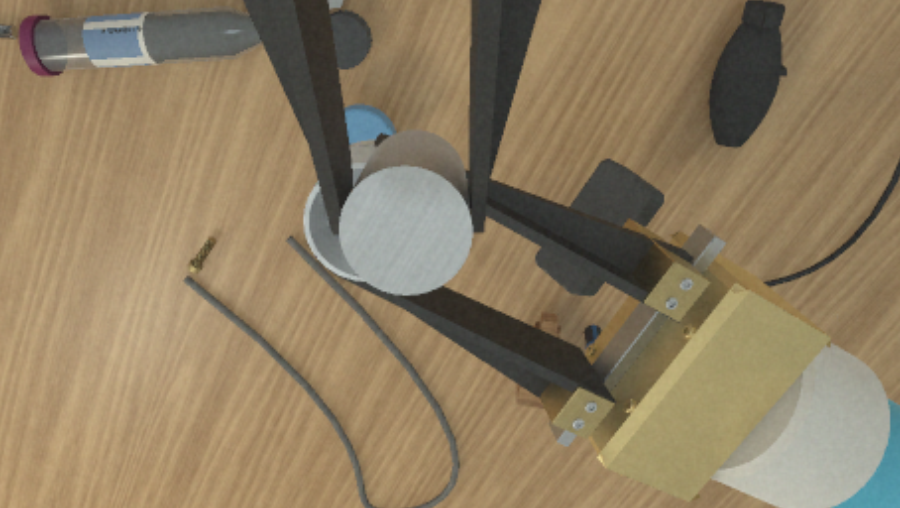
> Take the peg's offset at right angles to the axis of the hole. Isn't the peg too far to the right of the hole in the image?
Yes
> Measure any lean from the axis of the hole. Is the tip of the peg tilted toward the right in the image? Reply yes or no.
yes
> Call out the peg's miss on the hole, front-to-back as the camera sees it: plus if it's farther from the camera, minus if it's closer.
-16 mm
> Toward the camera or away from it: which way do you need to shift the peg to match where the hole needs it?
Away
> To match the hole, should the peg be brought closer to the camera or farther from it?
Farther
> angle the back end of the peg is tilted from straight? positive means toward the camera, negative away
+2°
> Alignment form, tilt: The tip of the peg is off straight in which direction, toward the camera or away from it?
The tip is off straight by 2° away from the camera.
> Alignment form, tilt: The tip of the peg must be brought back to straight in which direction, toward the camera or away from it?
The tip must be brought back 2° toward the camera.
